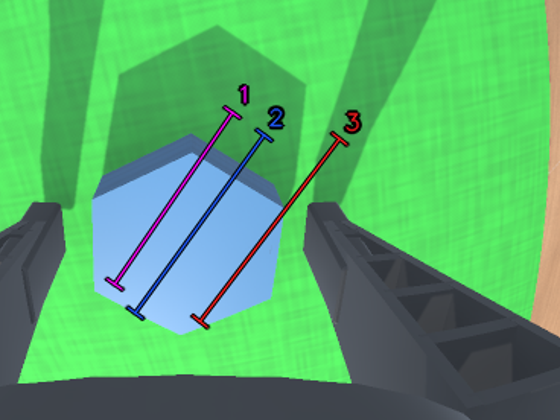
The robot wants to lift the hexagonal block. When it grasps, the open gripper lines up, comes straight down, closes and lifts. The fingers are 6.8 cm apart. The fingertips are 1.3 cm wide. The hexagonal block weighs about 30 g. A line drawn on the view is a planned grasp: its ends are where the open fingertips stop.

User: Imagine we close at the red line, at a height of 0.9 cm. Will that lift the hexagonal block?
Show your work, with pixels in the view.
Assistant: Open fingertips: (200, 321) and (339, 138)
Way in: a finger hits the hexagonal block at (179, 328).
Answer: No
